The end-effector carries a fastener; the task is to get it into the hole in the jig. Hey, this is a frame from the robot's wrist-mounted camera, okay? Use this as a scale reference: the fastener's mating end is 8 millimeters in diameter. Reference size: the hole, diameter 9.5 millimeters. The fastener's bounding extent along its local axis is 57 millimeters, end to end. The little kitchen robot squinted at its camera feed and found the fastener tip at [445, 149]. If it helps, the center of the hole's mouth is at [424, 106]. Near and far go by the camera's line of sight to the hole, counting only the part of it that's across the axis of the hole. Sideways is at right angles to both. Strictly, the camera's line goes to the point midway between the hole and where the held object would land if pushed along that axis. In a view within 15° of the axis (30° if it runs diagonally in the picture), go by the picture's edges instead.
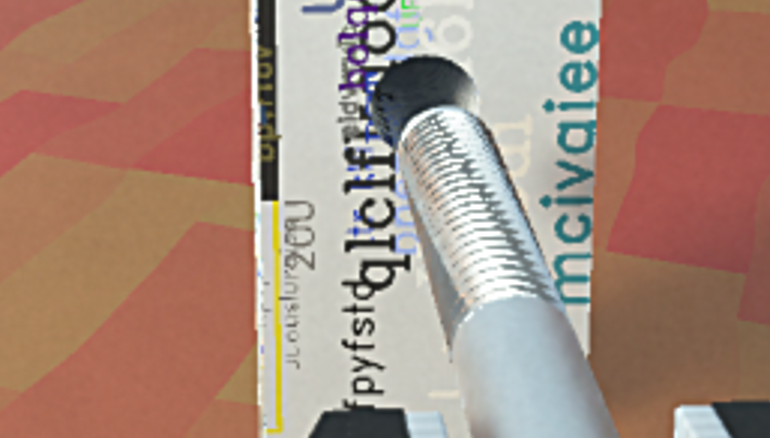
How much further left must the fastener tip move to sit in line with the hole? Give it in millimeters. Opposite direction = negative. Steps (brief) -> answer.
Tip at [445, 149], hole at [424, 106]
Gap along the axis ≈ 9.4 mm
Pushed straight in, it lands at [430, 107]
Its miss has a component of 4.6 px right
Scale that way ≈ 11.53 px/mm
Offset = 4.6 / 11.53 = 0.4 mm
Answer: 0.4
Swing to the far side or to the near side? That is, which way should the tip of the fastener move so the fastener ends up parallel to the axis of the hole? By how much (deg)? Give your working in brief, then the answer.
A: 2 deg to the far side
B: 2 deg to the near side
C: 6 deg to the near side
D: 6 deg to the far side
Tip at [445, 149]
30 mm back along its center line: [517, 359]
If it were straight, that would be at [517, 341]
The difference has a component of 17.0 px to the far side
At about 14.98 px/mm, that's 17.0 / 14.98 = 1.1 mm
Its tail end leans asin(1.1 / 30) = 2° that way, so its tip points to the near side
Answer: A
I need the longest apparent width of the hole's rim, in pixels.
109 px
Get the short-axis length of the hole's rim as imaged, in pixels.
102 px
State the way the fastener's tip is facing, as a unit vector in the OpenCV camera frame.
[0.00, -0.26, 0.97]
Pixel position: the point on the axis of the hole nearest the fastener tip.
[439, 148]
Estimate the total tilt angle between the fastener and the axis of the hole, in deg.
2 deg
